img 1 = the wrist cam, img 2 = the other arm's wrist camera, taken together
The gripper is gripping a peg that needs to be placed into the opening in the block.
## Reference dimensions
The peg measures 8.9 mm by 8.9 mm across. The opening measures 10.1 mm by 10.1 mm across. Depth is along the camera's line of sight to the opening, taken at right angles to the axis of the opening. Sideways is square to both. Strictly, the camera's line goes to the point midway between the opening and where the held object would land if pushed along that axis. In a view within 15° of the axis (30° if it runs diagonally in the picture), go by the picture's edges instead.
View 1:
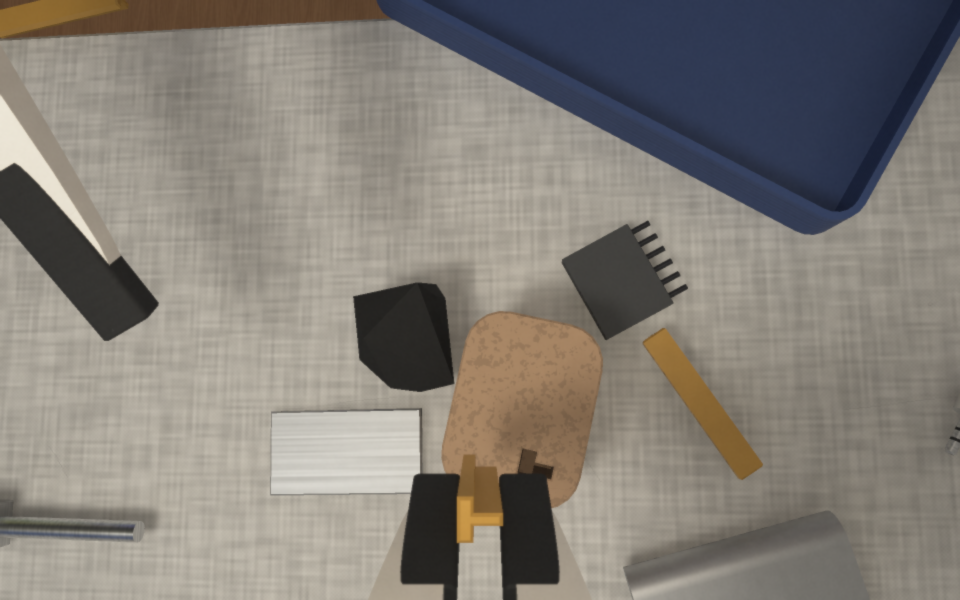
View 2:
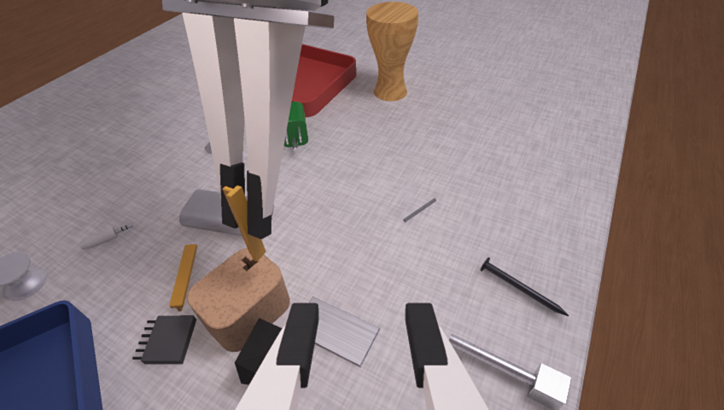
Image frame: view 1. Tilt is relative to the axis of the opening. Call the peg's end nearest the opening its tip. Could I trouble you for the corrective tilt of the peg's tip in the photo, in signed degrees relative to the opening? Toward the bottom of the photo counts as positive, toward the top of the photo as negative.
+3°

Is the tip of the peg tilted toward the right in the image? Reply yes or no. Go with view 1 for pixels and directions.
no

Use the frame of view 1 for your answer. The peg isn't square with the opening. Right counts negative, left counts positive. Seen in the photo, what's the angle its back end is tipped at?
-5°

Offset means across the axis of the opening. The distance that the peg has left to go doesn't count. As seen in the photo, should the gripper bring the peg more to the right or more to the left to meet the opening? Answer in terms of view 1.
It should bring it more to the right.

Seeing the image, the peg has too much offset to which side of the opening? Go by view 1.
The left

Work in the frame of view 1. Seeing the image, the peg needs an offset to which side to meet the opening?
The right

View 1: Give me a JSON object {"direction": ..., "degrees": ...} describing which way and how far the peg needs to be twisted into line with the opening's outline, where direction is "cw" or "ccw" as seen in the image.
{"direction": "cw", "degrees": 12}

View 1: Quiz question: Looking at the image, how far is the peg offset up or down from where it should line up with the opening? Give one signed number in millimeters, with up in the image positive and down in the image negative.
+1.7 mm

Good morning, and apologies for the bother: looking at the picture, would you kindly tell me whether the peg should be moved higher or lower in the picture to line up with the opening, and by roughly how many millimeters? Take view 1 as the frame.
Lower, by 1.7 mm
